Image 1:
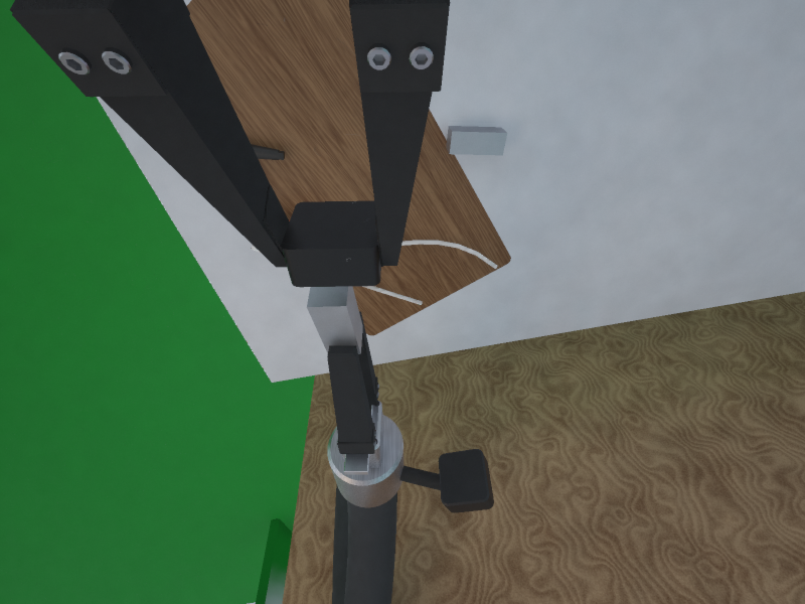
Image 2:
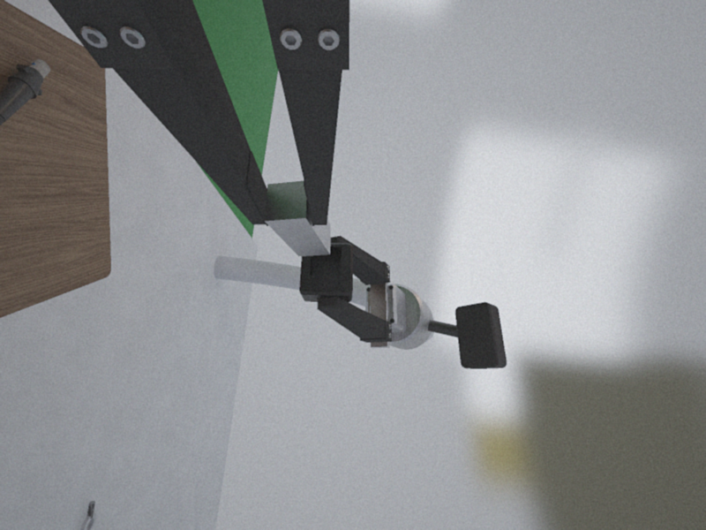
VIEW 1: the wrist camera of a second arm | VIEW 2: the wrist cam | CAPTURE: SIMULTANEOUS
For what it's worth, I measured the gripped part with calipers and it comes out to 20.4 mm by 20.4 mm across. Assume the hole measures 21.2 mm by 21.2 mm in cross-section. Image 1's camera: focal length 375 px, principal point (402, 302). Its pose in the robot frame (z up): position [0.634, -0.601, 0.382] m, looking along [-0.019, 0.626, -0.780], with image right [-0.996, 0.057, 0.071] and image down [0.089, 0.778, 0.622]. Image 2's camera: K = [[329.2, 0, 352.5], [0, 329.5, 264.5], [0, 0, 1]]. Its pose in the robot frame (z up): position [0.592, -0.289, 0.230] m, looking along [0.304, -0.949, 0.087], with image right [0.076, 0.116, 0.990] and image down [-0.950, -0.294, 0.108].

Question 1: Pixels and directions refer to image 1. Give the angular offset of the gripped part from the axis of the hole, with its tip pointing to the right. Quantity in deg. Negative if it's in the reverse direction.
-4.8
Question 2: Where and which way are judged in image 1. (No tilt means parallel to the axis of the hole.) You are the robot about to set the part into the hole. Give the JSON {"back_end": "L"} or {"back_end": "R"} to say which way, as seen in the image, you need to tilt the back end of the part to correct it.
{"back_end": "L"}
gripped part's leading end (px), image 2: (314, 240)
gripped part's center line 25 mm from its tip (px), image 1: (337, 316)
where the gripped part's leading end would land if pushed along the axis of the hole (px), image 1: (321, 254)
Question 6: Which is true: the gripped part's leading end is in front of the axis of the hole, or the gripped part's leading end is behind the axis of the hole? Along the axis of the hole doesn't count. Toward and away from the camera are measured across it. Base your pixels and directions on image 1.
behind
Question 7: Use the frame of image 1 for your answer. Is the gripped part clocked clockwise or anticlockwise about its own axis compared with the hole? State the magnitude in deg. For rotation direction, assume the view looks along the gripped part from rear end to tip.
1.0° anticlockwise
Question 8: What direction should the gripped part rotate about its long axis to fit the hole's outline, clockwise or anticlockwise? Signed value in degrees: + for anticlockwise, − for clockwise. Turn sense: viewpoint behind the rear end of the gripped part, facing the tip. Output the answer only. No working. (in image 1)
-1.0
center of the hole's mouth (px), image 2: (325, 260)
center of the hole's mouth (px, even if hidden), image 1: (329, 262)
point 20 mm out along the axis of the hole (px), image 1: (335, 293)
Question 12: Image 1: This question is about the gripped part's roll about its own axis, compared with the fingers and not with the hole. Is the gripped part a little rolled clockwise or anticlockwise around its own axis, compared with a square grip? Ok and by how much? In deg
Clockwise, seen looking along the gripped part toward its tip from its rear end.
0.2° anticlockwise
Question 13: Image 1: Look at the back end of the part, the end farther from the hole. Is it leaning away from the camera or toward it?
Away
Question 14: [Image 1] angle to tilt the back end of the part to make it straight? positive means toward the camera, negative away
+8.9°
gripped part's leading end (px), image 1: (328, 290)
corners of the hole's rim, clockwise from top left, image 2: (311, 246), (341, 246), (340, 275), (309, 274)
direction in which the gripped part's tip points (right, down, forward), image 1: [-0.05, -0.58, -0.81]
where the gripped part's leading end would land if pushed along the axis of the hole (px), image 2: (317, 254)
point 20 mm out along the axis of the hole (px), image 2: (324, 249)
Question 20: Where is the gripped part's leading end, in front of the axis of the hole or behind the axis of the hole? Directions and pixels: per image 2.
behind
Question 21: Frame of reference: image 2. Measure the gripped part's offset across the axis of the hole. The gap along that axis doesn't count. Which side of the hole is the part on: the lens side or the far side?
the far side
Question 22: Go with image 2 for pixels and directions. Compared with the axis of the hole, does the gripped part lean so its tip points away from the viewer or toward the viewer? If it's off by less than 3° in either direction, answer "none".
none
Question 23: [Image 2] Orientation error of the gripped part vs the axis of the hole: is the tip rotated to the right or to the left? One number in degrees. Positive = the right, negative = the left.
+10.1
